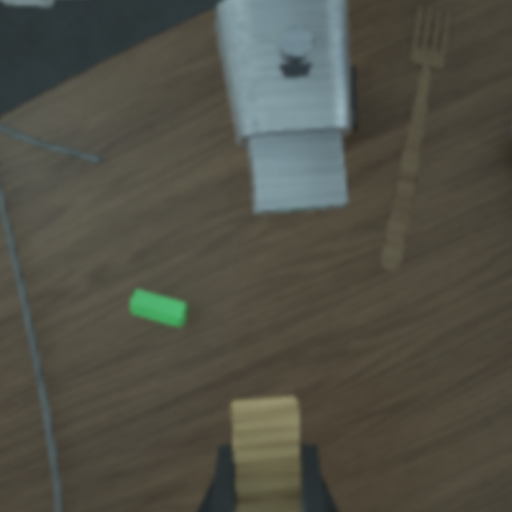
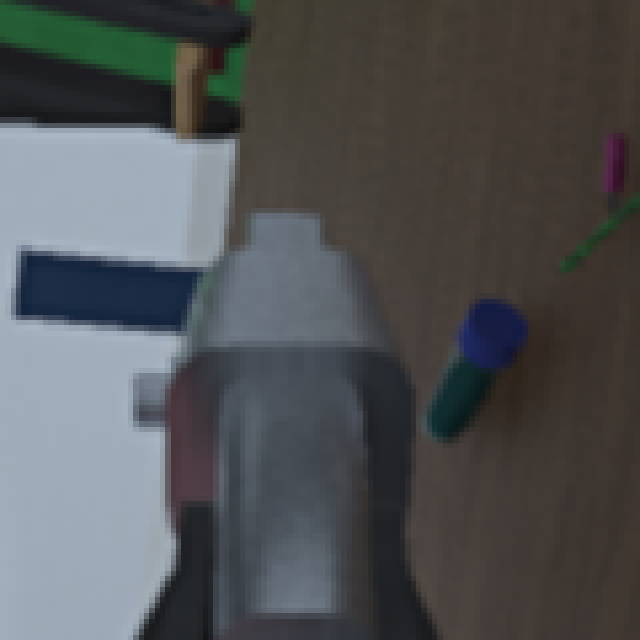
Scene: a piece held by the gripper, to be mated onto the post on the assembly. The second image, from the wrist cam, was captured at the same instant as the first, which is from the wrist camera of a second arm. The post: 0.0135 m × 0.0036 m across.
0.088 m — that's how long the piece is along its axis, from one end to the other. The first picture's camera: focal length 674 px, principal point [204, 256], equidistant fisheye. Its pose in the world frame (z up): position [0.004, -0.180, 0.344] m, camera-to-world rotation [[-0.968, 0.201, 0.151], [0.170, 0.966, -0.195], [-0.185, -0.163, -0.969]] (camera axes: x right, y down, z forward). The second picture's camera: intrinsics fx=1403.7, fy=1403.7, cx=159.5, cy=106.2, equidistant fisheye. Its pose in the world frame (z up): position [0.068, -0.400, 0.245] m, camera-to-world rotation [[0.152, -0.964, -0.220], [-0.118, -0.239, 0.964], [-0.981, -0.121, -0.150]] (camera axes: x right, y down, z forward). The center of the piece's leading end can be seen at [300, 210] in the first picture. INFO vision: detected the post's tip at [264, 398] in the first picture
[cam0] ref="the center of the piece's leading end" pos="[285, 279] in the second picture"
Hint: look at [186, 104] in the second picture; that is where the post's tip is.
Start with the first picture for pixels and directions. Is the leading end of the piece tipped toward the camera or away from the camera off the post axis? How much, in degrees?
Toward, 1 deg

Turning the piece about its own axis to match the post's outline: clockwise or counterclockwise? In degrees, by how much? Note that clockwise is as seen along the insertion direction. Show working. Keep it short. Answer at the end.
Across its leading end, its midline runs from [255, 213] to [343, 206]
Matched to the post, that would run from [255, 213] to [343, 206]
So it's rolled about 0°
Answer: 0 deg

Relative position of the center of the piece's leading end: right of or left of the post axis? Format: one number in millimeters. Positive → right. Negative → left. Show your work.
Leading end at [300, 210], post at [264, 398]
Gap along the axis ≈ 38.9 mm
Pushed straight on, it lands at [307, 379]
Its miss has a component of 43.4 px right
Scale that way ≈ 4.58 px/mm
Offset = 43.4 / 4.58 = 9.5 mm
Answer: 9.5

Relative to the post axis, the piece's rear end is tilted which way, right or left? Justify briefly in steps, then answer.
Leading end at [300, 210]
30 mm back along its center line: [287, 82]
If it were straight, that would be at [291, 81]
The difference has a component of 4.6 px left
At about 4.3 px/mm, that's 4.6 / 4.3 = 1.1 mm
Its rear end leans asin(1.1 / 30) = 2° that way, so its leading end points right
Answer: Left

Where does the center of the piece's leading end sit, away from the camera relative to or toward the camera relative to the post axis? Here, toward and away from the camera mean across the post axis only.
Away

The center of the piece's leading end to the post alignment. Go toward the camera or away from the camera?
Toward

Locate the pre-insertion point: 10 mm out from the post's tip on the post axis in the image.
[262, 351]

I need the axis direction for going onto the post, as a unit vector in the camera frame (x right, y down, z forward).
[0.05, 1.00, 0.01]

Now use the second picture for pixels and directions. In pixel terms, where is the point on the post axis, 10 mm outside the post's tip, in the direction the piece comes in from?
[181, 127]

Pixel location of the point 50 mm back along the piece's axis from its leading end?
[289, 475]

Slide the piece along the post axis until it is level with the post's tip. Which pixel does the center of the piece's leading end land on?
[287, 170]

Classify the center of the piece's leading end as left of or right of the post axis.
Right
